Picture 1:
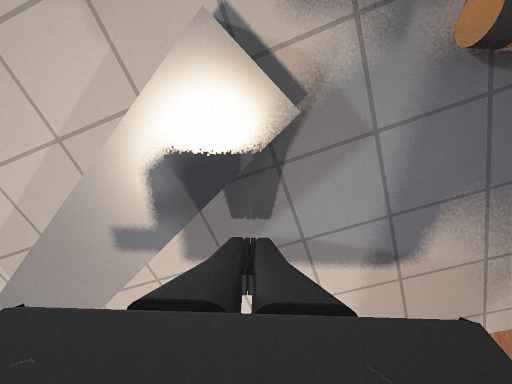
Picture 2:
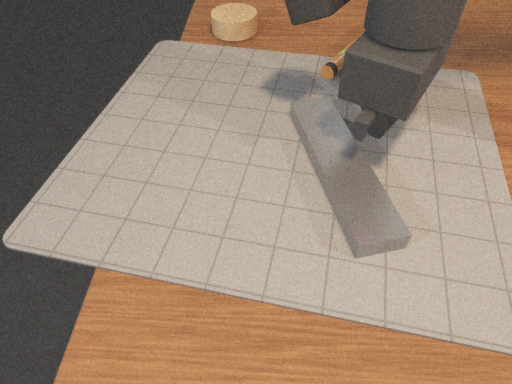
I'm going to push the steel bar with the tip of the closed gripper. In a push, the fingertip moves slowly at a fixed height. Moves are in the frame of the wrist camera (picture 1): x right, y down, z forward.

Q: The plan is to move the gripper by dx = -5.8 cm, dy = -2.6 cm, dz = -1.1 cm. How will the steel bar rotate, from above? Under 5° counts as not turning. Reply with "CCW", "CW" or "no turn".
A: CCW

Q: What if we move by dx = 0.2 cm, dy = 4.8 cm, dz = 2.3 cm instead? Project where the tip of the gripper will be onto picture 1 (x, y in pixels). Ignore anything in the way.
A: (254, 329)

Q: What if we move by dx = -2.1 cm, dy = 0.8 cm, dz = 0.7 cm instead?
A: (205, 261)

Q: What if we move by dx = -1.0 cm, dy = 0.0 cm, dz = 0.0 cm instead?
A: (226, 247)

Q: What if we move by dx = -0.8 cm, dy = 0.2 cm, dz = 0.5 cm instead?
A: (233, 248)

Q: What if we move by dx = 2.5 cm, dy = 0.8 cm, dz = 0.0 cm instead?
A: (308, 264)
